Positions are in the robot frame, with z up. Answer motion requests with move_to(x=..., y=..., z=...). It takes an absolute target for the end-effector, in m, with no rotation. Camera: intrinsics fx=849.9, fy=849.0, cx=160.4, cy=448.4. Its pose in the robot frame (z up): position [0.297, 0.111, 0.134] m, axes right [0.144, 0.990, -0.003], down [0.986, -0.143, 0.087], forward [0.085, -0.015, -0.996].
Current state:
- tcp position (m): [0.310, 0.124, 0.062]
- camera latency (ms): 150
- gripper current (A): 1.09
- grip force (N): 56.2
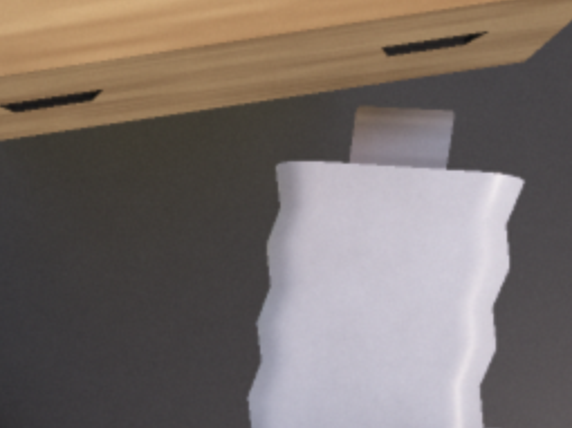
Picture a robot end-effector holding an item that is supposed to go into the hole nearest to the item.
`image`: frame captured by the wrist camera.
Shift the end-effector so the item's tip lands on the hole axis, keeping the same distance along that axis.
move_to(x=0.310, y=0.125, z=0.067)
